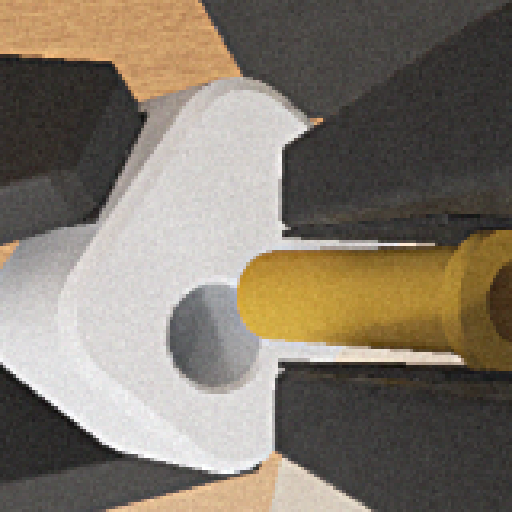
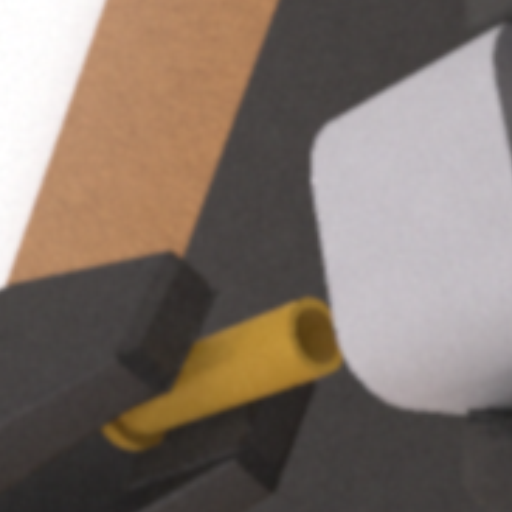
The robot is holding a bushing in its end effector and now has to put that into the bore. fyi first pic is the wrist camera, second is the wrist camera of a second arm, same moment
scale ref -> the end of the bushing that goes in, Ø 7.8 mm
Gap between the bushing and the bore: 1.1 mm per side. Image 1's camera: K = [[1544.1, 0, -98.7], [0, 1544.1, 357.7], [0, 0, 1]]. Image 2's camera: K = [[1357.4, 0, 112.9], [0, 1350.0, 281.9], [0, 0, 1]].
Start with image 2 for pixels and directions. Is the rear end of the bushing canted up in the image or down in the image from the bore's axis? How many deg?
1° up

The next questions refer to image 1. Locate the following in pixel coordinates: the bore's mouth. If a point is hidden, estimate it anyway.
(218,335)

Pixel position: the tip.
(276,295)

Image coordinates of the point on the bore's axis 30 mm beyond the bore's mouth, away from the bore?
(408,344)

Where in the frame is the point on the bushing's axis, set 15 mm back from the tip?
(381,297)

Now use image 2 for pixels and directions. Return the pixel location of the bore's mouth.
(396,255)

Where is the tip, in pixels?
(316,335)

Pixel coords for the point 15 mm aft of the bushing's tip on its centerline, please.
(218,372)

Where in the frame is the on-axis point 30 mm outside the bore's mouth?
(190,347)

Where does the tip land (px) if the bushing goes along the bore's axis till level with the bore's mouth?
(418,294)

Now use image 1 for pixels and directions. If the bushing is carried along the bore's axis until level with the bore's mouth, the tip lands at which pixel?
(203,295)

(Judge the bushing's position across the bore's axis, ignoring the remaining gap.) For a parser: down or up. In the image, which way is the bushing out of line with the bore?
up
